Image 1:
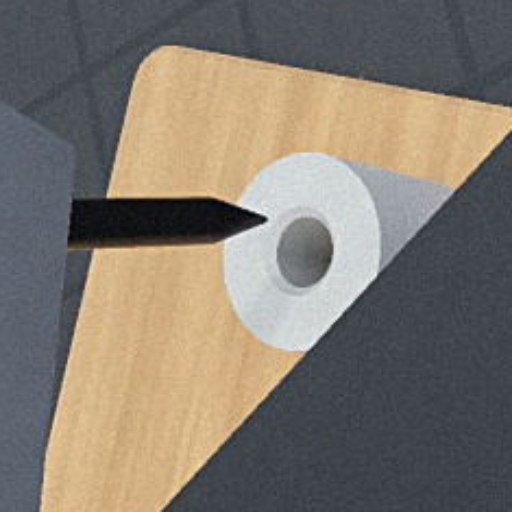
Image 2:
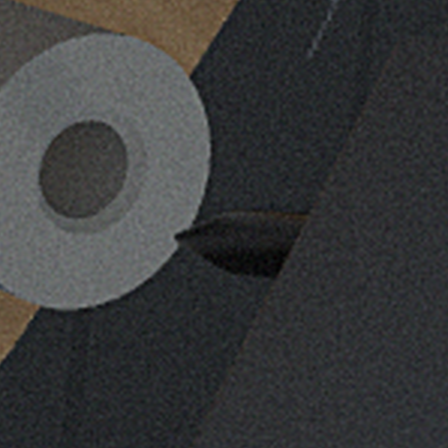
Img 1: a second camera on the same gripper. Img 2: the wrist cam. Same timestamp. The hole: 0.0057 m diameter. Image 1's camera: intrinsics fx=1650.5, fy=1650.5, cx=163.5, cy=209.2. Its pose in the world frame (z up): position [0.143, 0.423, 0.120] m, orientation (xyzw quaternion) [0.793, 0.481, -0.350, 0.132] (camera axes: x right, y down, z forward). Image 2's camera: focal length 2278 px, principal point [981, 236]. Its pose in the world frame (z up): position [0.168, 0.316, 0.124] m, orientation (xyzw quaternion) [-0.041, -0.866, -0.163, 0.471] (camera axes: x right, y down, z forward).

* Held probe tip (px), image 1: [265, 219]
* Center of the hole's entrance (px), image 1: [298, 251]
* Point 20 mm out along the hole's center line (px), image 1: [121, 219]
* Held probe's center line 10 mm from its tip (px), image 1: [159, 221]
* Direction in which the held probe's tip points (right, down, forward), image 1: [0.80, -0.02, 0.60]
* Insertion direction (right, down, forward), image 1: [0.68, 0.13, 0.72]
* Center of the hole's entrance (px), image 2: [92, 172]
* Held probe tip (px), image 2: [178, 237]
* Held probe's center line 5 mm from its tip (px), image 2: [234, 241]
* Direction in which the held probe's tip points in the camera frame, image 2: [-0.81, -0.05, 0.59]
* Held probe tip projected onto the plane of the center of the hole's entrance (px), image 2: [104, 209]
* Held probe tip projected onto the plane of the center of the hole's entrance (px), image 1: [317, 229]
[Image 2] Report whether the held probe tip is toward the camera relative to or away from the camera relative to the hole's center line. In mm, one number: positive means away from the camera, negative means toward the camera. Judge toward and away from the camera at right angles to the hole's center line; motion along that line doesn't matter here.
1.7
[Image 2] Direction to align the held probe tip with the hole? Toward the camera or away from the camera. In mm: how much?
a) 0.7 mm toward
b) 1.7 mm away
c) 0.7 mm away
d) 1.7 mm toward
d
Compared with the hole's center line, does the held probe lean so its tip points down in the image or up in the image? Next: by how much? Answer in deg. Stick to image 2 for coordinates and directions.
10° down
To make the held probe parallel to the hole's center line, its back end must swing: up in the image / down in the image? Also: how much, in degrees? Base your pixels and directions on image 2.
10° down
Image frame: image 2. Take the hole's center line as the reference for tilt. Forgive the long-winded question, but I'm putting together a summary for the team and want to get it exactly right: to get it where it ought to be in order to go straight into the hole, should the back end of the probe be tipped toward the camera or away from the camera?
Away
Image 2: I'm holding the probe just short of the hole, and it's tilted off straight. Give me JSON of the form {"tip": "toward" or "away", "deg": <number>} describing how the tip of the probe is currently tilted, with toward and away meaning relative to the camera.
{"tip": "away", "deg": 8}
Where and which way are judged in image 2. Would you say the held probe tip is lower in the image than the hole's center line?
Yes
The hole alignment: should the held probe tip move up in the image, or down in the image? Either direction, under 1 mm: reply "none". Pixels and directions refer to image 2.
Up
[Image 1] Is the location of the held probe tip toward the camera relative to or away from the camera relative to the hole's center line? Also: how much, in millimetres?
1.4 mm toward
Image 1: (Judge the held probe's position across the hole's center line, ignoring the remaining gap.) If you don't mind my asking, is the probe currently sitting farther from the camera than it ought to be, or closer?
closer
